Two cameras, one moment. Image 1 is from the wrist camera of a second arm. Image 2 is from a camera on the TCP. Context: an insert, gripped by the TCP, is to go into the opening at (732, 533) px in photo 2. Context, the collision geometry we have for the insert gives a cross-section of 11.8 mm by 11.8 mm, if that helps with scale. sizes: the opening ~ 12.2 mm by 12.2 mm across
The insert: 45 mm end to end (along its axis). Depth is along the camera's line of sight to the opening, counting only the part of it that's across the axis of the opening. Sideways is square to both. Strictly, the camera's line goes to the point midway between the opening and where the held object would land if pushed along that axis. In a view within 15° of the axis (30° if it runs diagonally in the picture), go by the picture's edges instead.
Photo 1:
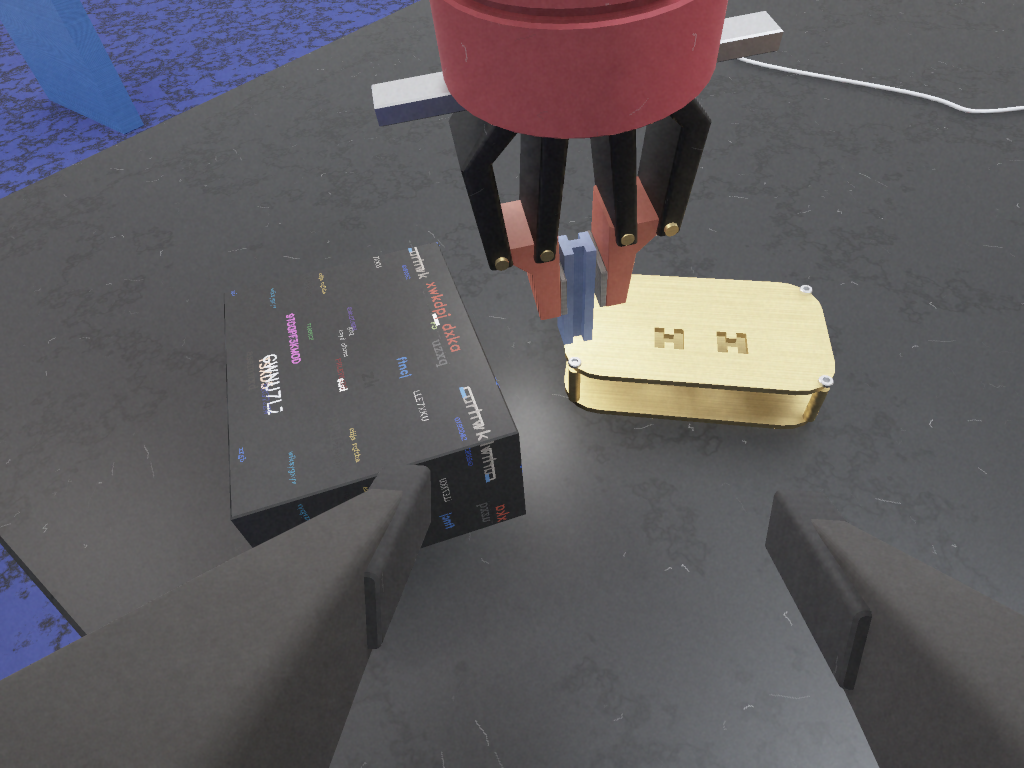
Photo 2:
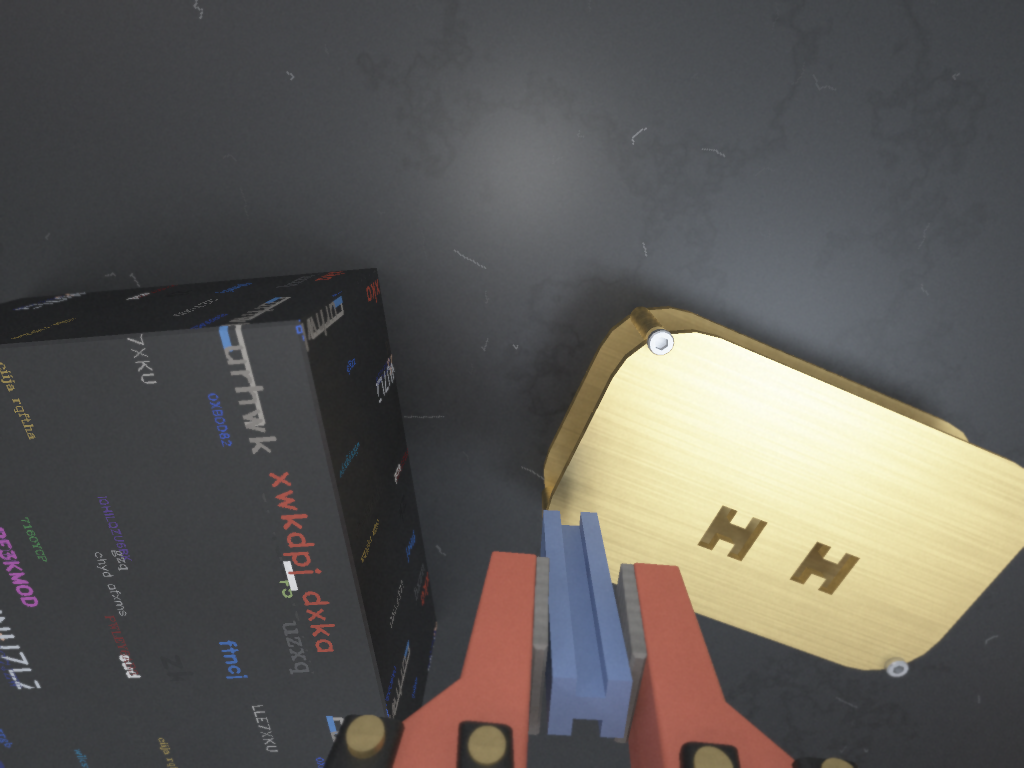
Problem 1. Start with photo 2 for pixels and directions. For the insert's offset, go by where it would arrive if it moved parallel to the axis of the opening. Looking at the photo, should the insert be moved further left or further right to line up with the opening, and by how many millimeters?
Further right, 35.4 mm

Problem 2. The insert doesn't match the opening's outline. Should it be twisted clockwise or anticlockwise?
clockwise

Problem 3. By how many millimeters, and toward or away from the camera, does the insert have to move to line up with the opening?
19.9 mm away from the camera.

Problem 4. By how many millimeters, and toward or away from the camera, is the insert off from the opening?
19.9 mm toward the camera.

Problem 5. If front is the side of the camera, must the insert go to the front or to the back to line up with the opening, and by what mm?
To the back, 19.9 mm.
